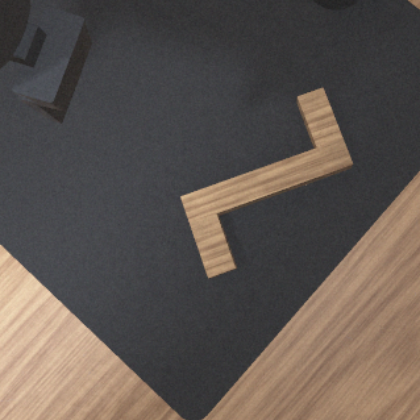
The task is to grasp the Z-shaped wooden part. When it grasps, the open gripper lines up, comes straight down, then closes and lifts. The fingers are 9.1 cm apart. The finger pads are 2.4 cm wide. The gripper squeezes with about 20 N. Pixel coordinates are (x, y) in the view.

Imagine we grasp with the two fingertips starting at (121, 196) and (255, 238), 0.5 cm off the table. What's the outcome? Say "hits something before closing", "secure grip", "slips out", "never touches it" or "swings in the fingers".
secure grip
